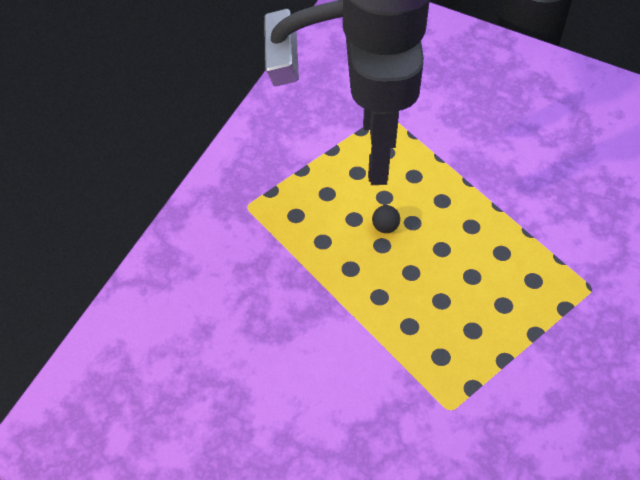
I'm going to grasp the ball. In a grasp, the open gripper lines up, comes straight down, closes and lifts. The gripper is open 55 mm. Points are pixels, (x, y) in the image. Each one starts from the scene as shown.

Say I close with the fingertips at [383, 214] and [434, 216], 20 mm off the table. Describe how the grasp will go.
A finger hits the ball on the way in.

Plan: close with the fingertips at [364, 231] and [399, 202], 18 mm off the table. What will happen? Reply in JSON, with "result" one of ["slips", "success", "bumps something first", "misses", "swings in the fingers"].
{"result": "success"}

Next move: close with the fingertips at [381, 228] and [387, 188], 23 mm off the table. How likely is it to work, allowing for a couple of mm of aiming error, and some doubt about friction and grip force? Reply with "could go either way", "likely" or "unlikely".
could go either way

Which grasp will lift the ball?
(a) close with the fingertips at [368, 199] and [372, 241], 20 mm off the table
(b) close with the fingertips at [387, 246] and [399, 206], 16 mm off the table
(b)

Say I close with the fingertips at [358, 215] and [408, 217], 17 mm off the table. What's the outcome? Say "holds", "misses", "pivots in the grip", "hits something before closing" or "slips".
holds

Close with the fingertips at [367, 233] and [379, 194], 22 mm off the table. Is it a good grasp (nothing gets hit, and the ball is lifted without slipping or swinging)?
No.

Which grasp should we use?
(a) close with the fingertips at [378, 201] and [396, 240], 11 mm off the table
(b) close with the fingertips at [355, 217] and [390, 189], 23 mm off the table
(a)
